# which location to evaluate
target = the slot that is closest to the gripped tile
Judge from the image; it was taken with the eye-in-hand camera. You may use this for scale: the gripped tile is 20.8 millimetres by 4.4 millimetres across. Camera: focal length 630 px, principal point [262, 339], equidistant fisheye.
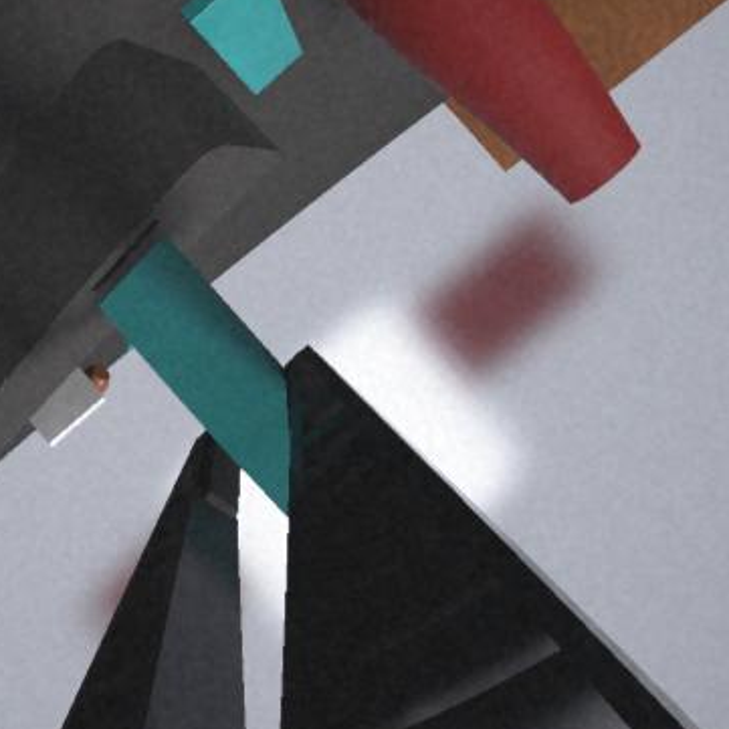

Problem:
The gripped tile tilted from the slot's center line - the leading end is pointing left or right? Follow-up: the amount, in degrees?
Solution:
Right, 0.1 degrees

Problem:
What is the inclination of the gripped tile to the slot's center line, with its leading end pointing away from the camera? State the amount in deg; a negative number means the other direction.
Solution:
0.2

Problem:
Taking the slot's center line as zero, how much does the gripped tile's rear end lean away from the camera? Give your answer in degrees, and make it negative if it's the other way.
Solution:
-0.2

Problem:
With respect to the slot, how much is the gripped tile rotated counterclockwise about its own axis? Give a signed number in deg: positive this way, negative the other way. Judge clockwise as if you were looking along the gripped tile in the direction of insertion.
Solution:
-2.1

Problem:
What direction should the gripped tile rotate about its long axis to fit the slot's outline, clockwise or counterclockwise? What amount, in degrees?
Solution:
Counterclockwise, 2.1 degrees
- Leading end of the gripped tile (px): [132, 271]
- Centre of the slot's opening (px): [126, 255]
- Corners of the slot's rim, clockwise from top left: [152, 222], [162, 220], [102, 286], [91, 290]
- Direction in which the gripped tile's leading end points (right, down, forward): [-0.66, -0.75, 0.00]
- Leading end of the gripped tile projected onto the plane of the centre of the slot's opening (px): [121, 259]
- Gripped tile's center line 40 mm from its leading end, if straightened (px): [258, 414]
